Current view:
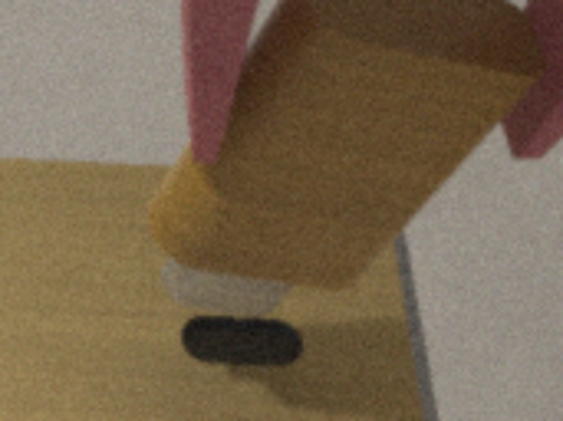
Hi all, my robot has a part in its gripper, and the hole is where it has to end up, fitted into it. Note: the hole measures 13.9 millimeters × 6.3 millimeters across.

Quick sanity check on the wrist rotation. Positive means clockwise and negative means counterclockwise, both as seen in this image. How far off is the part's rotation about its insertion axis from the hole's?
-6°
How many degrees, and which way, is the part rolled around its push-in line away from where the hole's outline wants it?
6° counterclockwise.
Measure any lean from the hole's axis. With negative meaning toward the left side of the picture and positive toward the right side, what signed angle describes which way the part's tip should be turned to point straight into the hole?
+17°
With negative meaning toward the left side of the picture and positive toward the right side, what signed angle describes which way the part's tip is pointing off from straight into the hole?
-17°
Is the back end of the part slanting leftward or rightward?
It slants rightward.
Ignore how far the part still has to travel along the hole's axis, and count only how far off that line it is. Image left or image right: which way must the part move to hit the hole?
Image right
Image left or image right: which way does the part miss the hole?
Image left
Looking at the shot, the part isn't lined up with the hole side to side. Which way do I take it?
Right
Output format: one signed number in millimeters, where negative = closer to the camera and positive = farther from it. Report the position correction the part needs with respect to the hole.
2
